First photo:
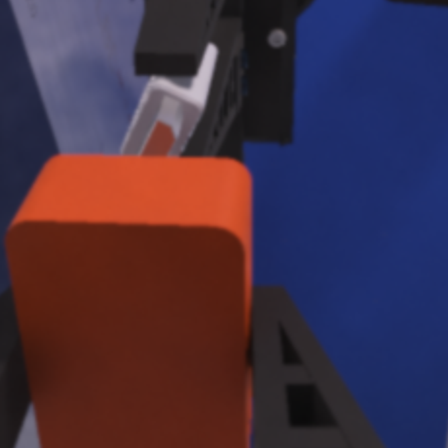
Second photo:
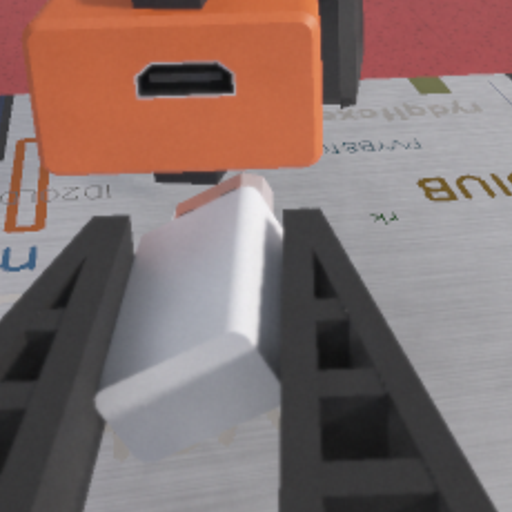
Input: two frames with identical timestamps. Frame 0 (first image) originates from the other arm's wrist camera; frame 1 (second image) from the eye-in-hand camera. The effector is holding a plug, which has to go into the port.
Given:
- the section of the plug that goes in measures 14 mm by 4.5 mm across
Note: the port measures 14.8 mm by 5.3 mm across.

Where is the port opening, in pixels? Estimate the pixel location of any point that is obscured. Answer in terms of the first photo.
(179, 284)
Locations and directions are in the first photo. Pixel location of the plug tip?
(152, 157)
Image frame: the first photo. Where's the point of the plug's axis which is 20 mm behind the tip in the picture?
(169, 104)
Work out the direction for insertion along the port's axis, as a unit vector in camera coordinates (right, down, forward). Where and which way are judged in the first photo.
[-0.07, 0.45, -0.89]
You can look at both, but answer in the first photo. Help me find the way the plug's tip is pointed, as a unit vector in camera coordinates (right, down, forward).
[-0.07, 0.45, -0.89]
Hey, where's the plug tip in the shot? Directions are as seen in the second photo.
(218, 200)
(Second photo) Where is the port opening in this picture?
(185, 79)
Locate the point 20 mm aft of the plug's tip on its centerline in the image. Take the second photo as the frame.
(204, 294)
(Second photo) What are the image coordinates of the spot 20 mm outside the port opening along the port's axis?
(168, 139)
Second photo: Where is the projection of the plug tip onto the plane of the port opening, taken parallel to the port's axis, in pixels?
(229, 120)
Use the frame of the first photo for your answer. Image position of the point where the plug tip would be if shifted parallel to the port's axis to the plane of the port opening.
(123, 244)
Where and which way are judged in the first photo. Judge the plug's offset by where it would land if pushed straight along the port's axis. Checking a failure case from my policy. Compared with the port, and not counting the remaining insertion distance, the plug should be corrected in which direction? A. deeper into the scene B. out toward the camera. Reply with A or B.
A
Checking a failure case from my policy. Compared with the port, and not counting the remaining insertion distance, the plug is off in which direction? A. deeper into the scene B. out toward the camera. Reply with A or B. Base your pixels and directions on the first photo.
B
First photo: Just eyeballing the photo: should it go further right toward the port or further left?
It should go further right.
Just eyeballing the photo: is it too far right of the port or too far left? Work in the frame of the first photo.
It's too far left.
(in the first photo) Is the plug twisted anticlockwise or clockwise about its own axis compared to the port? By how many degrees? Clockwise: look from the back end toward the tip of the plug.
27° anticlockwise
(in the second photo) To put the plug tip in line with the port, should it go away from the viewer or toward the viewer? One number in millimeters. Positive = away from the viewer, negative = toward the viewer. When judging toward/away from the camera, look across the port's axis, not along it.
-5.5
